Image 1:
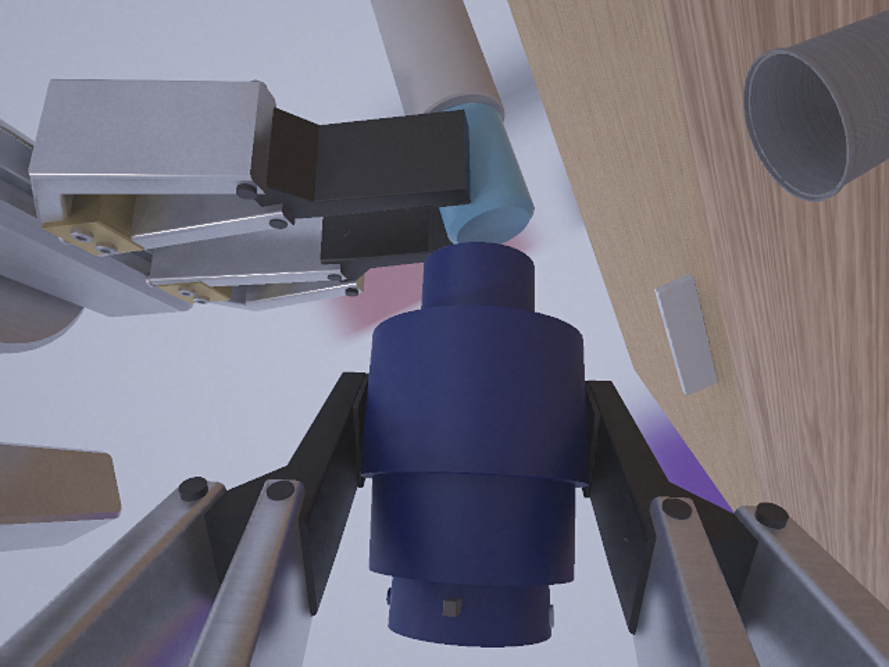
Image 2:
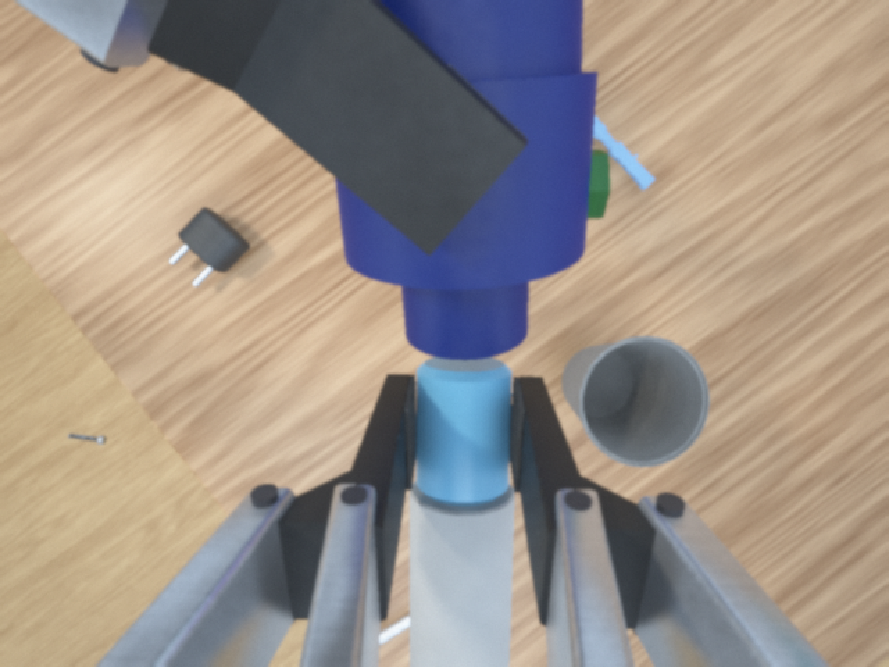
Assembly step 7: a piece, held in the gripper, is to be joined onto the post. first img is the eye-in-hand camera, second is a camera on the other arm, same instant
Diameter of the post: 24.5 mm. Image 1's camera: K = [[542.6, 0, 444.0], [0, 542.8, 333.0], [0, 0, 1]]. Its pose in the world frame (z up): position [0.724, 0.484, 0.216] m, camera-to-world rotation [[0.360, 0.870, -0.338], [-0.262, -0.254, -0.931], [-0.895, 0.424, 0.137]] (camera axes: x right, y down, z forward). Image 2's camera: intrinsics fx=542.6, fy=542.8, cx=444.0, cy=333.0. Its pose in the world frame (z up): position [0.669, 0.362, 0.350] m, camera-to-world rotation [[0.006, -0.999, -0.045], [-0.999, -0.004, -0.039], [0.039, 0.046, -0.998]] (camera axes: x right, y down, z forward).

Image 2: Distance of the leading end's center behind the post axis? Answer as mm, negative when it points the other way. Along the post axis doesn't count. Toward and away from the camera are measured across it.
-6.9
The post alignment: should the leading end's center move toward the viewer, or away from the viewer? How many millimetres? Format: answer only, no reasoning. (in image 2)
away, 6.9 mm
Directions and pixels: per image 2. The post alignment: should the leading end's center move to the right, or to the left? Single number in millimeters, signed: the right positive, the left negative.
-0.4
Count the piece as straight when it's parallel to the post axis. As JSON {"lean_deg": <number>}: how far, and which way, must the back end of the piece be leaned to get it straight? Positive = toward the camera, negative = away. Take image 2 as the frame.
{"lean_deg": -17.5}
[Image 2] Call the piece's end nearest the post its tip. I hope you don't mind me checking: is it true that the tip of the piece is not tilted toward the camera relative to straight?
Yes
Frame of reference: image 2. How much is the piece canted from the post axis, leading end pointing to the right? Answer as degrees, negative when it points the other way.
2.4
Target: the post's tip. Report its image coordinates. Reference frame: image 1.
[493, 229]
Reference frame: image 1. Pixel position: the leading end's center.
[478, 267]
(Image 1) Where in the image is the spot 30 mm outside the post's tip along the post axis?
[527, 330]
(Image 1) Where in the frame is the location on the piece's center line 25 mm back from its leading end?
[476, 357]
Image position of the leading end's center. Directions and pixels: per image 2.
[466, 331]
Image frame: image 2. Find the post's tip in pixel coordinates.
[464, 362]
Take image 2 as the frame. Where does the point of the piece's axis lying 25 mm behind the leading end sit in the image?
[463, 229]
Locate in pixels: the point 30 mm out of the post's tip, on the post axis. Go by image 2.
[466, 243]
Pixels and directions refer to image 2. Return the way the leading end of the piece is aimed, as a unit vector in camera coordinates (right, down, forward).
[0.04, 0.90, 0.44]
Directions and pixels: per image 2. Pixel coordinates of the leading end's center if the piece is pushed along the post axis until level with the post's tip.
[465, 368]
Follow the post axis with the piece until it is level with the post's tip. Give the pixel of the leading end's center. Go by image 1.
[469, 238]
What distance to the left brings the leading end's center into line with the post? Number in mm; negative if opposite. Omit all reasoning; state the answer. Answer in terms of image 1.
-6.9
